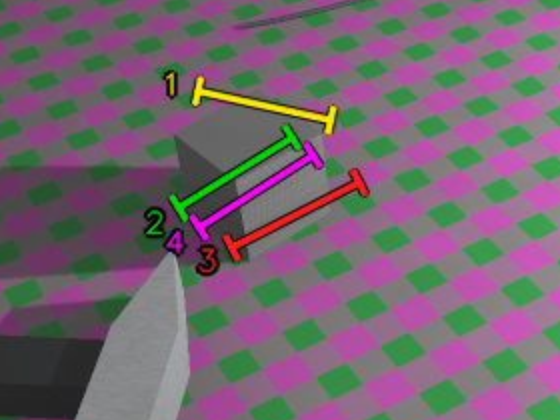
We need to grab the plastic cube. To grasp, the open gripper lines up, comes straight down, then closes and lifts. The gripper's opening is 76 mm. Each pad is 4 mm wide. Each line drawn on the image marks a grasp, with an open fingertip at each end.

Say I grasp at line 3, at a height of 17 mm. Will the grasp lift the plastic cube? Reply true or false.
false
